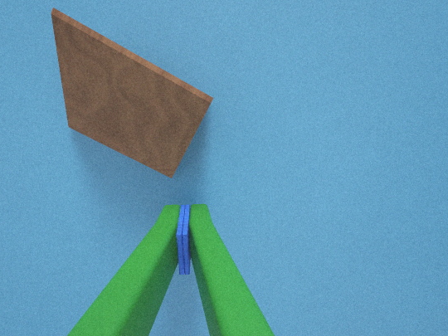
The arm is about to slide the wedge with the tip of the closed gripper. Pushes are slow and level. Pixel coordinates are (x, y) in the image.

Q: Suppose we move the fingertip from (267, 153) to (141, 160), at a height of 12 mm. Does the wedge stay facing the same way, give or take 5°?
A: No
